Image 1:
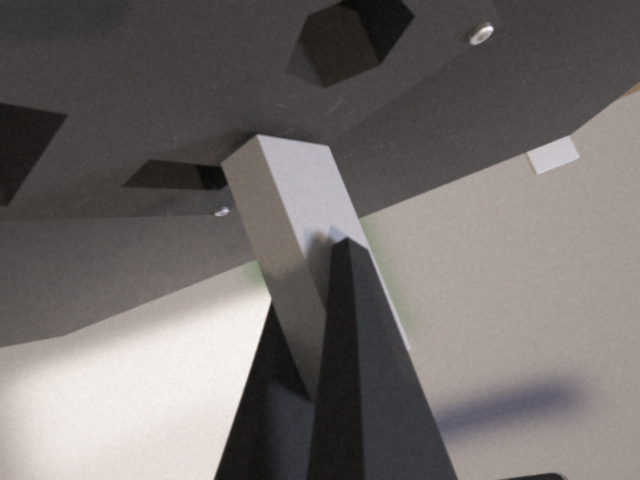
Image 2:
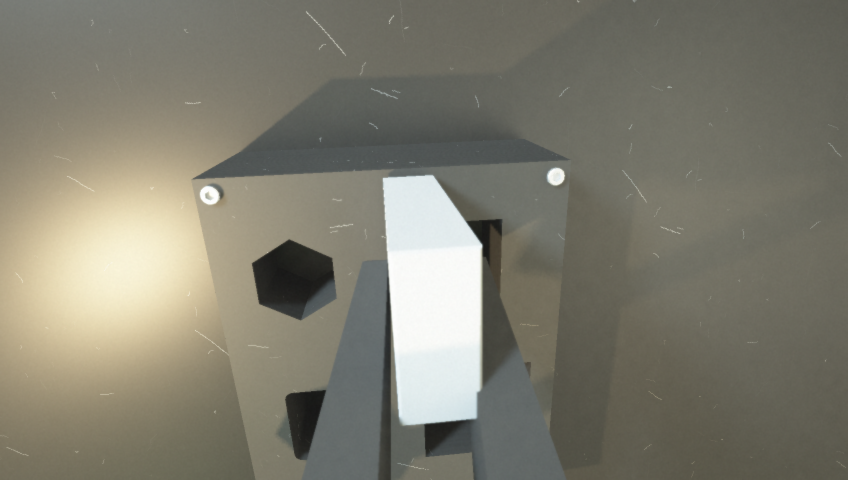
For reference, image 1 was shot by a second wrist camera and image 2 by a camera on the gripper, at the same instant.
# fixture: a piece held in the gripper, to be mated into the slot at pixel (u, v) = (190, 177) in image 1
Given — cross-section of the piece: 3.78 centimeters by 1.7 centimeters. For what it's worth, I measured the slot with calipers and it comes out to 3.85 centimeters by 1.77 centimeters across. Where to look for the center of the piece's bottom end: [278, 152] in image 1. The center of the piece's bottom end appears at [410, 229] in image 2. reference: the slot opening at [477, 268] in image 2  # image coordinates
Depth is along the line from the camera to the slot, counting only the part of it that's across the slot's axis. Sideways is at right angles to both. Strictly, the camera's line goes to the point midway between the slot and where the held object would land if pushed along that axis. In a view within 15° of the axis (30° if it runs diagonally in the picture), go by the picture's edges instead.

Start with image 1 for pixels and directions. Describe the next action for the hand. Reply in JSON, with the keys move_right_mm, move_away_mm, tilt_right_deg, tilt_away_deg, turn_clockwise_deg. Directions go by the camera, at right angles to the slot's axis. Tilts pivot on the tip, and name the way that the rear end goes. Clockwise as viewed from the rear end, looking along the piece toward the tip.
{"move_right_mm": -30.6, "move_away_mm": 3.7, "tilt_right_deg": -1, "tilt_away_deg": -2, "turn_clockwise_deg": 0}
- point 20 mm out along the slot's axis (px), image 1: [207, 232]
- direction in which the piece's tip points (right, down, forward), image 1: [-0.36, -0.92, 0.11]
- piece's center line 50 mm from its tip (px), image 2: [424, 285]
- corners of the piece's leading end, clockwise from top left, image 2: [384, 179], [431, 176], [434, 275], [391, 278]
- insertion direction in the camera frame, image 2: [-0.09, -0.34, 0.93]
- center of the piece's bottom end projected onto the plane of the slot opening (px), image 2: [410, 227]
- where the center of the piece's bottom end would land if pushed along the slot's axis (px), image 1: [276, 146]
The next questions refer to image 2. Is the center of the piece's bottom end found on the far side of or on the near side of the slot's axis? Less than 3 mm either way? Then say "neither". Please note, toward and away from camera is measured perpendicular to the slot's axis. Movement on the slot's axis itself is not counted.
near side
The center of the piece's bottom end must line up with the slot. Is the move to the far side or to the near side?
far side
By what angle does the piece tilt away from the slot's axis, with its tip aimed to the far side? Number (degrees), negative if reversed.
2
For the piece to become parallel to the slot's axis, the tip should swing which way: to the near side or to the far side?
near side
